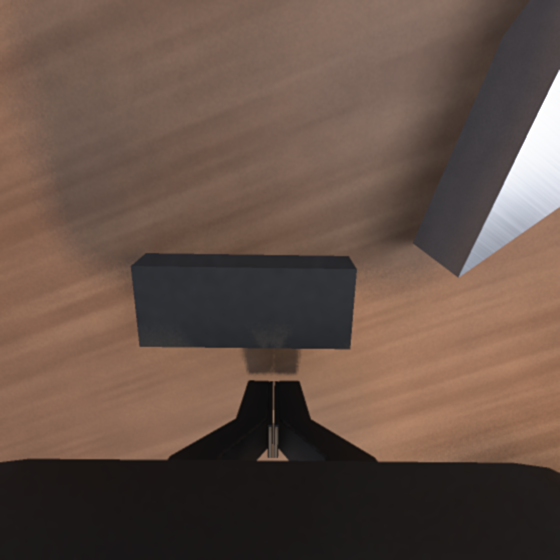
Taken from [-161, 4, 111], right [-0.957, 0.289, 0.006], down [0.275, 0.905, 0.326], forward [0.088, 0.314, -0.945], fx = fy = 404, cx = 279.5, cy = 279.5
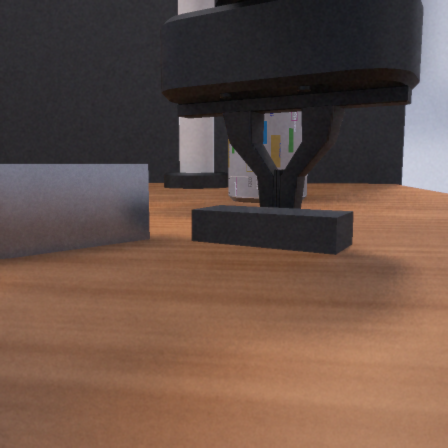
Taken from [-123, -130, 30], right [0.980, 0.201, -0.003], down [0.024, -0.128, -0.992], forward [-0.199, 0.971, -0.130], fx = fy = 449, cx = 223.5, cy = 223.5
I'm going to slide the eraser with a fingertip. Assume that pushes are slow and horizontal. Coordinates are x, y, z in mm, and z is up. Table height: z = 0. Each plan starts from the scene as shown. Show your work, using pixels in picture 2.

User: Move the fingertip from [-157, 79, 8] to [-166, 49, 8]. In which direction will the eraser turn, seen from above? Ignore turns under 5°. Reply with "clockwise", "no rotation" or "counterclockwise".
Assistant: Center of mass: [270, 226]
Path: [243, 212] to [209, 219]
Looking along the push, its line passes 27 mm right of the center of mass.
Pushing on the right turns it counterclockwise.
Answer: counterclockwise

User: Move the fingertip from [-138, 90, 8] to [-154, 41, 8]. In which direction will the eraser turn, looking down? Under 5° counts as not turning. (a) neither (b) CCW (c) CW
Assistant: Center of mass: [270, 226]
Path: [284, 209] to [235, 221]
Looking along the push, its line passes 13 mm right of the center of mass.
Pushing on the right turns it counterclockwise.
Answer: b

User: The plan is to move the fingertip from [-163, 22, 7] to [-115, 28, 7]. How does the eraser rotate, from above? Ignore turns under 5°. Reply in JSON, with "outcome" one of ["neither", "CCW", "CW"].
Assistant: Center of mass: [270, 226]
Path: [200, 229] to [340, 230]
Looking along the push, its line passes 17 mm right of the center of mass.
Pushing on the right turns it counterclockwise.
Answer: {"outcome": "CCW"}
